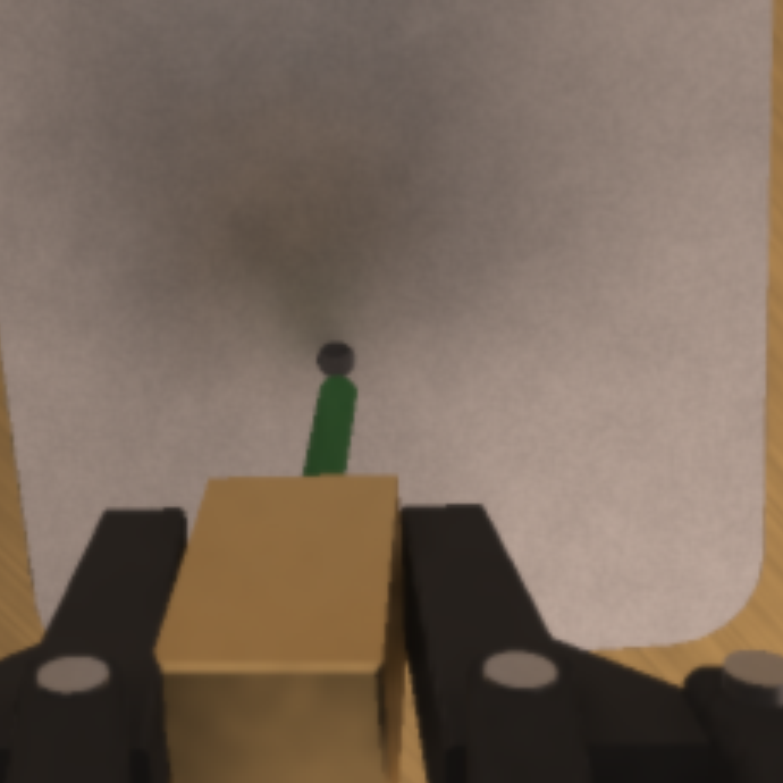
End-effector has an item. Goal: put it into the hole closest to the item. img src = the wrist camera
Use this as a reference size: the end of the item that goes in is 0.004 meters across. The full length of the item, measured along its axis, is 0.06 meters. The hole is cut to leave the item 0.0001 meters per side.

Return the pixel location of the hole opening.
(336,360)
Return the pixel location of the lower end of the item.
(338,392)
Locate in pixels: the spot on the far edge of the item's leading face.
(340,409)
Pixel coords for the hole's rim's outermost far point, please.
(338,378)
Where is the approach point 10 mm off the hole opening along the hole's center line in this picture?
(339,392)
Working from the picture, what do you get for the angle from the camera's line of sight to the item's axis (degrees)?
26
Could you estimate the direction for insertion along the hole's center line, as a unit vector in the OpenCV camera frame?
[0.02, -0.30, 0.95]
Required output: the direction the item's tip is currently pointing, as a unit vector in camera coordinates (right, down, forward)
[0.12, -0.38, 0.92]
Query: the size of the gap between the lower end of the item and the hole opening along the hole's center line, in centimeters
0.71
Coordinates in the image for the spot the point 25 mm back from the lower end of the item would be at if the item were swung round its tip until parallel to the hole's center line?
(347,491)
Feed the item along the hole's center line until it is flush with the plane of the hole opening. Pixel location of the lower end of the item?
(336,369)
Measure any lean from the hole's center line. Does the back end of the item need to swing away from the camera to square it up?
No
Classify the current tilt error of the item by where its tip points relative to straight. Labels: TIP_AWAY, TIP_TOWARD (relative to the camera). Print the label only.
TIP_TOWARD
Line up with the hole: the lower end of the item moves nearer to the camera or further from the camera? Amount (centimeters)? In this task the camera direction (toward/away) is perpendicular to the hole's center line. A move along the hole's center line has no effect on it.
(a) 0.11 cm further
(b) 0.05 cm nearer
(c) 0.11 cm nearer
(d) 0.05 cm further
c
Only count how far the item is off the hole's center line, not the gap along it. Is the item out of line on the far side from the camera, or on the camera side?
On the far side from the camera, 1.1 mm.
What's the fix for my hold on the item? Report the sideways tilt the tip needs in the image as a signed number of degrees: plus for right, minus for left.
-7°
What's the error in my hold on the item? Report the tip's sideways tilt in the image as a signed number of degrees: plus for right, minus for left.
7°
